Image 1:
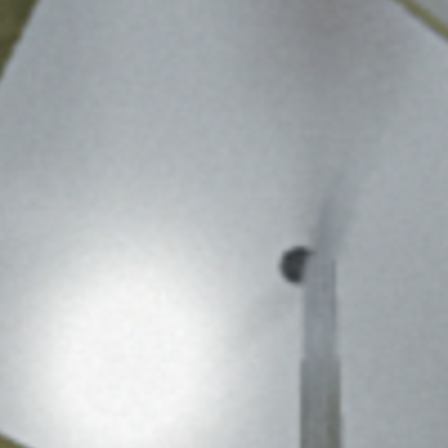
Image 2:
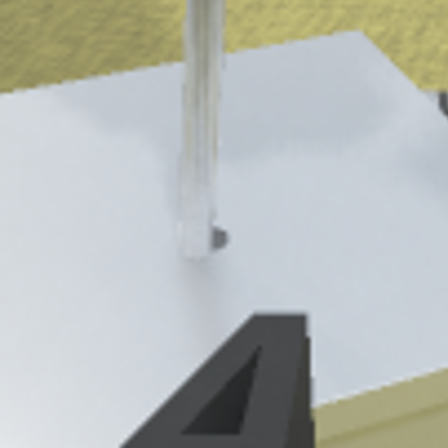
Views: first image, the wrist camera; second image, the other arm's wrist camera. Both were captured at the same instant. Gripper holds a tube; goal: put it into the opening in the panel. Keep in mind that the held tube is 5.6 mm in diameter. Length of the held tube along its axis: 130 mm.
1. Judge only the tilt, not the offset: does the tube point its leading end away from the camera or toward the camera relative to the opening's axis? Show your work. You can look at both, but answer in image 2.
If it were straight, the tube would be seen about 54° from end-on
It's seen about 50° from end-on
Its rear end leans 54 - 50 = 4° toward the camera, so its leading end points away from the camera
Answer: Away
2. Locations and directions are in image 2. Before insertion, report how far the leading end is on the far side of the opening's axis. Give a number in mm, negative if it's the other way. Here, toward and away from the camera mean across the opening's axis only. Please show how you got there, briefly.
Image 2: leading end at [195, 247], opening at [207, 239]
Image 1: leading end at [319, 266], opening at [299, 266]
Let g be the gap along the axis, d the offset away from image 2's camera, and s the offset to the right in image 2
s ≈ -2.1 mm
In image 2 it looks -1.2 mm out along the axis: 0.82 g + 0.58 d = -1.2
In image 1 it looks 3.5 mm across the axis (right is positive): -0.75 d - 0.66 s = 3.5
Solving: g = 0.5 mm, d = -2.8 mm
Answer: -2.8
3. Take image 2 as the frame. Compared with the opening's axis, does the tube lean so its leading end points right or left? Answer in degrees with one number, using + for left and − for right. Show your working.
Leading end at [195, 247]
30 mm back along its center line: [202, 89]
If it were straight, that would be at [181, 80]
The difference has a component of 20.1 px right
At about 6.93 px/mm, that's 20.1 / 6.93 = 2.9 mm
Its rear end leans asin(2.9 / 30) = 6° that way, so its leading end points left
Answer: +6
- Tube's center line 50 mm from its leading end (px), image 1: [320, 398]
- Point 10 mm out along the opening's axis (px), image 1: [298, 295]
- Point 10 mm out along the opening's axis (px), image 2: [203, 187]
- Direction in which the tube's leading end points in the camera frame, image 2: [-0.14, 0.70, 0.70]
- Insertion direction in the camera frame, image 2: [-0.03, 0.76, 0.65]
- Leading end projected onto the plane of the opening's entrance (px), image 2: [195, 249]
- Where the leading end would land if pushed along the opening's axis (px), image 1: [319, 265]
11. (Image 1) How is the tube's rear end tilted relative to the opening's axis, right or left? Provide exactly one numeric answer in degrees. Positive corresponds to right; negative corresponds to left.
0
